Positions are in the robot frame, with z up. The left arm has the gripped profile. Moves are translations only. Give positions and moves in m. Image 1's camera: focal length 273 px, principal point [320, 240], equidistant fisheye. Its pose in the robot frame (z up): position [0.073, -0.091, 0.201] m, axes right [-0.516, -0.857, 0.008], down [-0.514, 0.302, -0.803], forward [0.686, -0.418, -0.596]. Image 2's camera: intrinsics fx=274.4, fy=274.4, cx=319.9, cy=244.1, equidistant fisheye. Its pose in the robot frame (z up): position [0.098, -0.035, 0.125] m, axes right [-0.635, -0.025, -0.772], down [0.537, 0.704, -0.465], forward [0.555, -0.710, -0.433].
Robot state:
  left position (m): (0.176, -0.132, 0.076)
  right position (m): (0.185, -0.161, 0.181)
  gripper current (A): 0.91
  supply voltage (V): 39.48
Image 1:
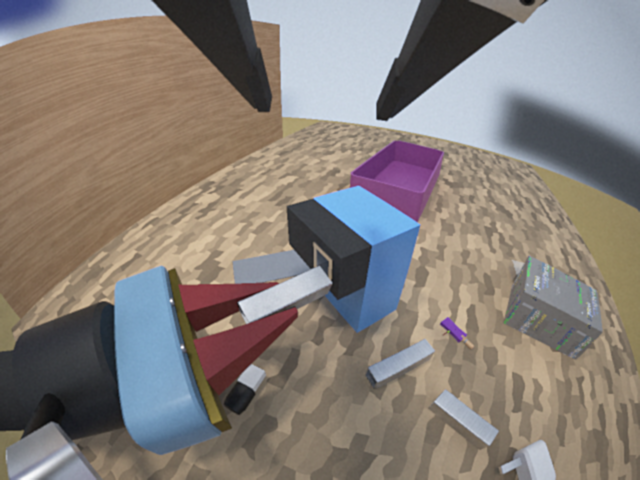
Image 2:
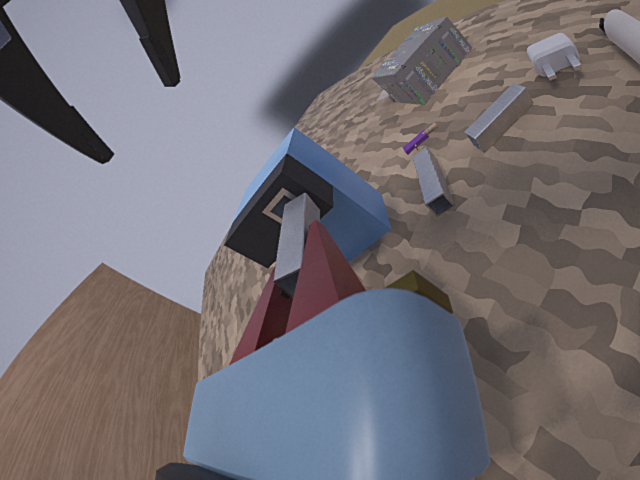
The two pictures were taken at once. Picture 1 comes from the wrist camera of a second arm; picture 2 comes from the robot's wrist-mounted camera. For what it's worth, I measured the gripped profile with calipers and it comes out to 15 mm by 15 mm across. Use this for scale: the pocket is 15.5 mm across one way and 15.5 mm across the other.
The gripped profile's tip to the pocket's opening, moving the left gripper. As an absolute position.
(0.186, -0.138, 0.080)
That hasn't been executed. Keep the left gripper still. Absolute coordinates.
(0.176, -0.132, 0.076)
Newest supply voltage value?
39.48 V
